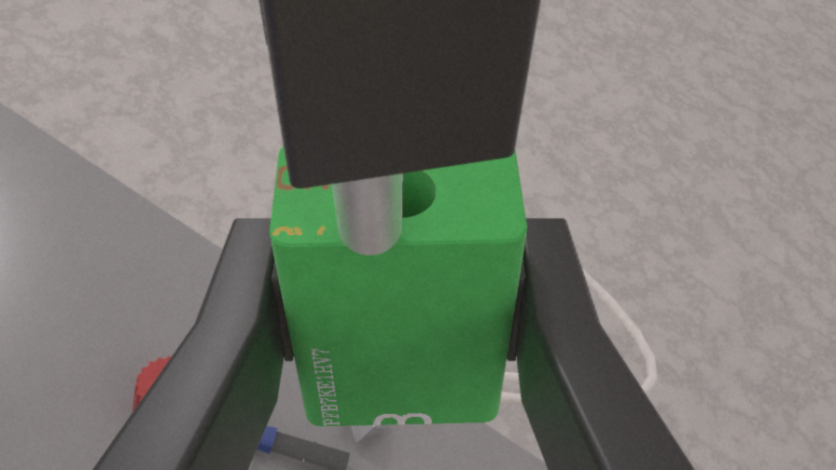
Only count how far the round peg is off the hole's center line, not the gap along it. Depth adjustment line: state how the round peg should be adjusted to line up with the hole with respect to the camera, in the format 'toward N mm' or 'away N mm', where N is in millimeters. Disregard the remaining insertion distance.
away 8.0 mm
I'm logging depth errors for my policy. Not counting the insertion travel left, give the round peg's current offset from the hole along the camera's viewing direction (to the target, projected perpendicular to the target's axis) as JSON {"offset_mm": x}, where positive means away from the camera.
{"offset_mm": -8.0}
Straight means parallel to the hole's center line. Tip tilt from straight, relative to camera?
15° away from the camera.
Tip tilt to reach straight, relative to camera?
15° toward the camera.
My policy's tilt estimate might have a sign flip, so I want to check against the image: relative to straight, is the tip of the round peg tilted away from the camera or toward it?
The tip is tilted away from the camera.
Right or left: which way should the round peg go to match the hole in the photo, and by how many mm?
Right, 4.5 mm
